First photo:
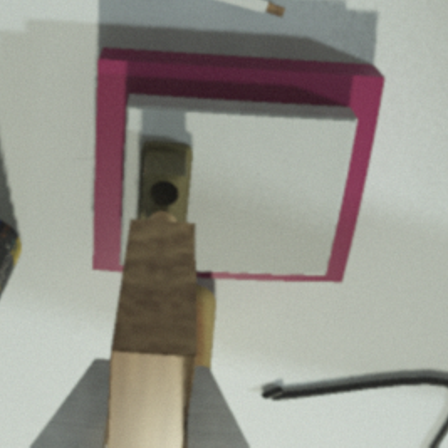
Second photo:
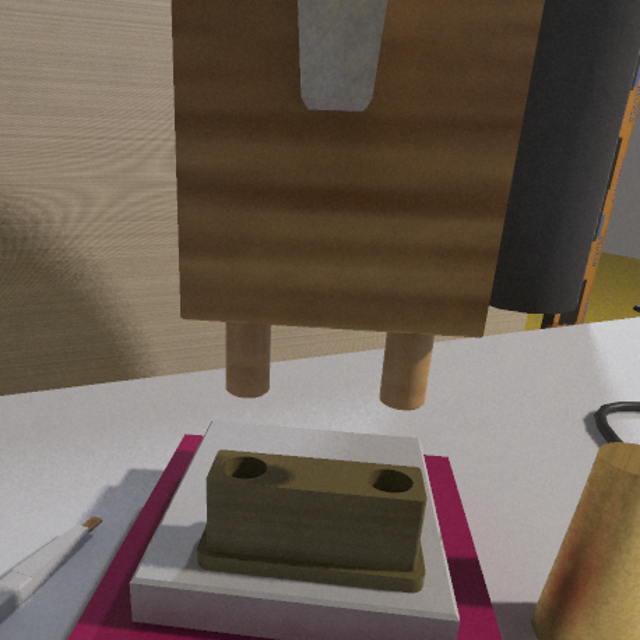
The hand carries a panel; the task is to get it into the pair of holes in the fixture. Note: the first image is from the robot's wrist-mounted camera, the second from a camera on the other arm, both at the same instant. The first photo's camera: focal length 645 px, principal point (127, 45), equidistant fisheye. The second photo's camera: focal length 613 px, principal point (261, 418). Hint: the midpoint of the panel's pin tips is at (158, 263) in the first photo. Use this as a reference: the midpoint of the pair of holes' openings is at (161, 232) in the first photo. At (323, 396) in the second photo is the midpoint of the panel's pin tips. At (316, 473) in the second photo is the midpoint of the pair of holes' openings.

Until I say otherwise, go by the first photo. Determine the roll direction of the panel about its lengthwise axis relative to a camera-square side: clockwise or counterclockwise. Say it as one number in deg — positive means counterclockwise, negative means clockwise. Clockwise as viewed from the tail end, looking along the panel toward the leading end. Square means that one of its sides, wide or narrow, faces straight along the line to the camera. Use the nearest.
-0.6

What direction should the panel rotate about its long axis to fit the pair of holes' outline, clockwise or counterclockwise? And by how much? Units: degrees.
0.0 deg
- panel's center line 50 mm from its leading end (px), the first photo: (150, 381)
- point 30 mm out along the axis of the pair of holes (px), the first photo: (156, 288)
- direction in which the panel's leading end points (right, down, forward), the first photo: [0.08, -0.27, 0.96]
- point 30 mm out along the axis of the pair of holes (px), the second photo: (326, 330)
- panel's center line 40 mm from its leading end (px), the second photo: (340, 170)
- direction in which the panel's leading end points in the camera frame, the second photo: [-0.03, 0.91, 0.42]
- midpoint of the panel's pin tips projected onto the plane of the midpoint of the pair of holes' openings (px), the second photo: (317, 473)
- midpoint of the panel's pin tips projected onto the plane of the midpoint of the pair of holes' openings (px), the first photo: (160, 233)

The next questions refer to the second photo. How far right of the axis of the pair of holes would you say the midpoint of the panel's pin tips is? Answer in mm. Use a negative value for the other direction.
0
